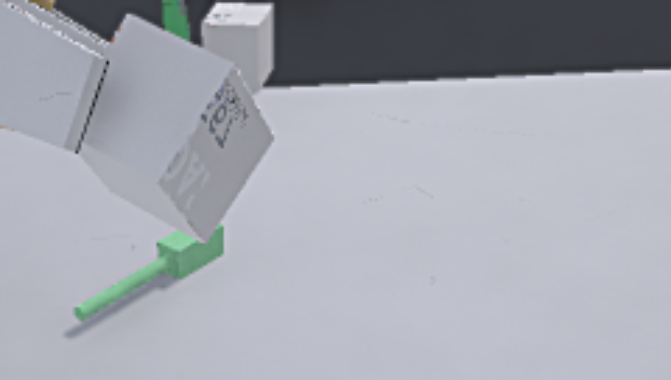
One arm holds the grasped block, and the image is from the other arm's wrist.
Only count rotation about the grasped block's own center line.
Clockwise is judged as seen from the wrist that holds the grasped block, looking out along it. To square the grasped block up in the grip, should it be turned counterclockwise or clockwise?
Clockwise
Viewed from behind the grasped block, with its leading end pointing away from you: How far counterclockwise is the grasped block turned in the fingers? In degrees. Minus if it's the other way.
+20
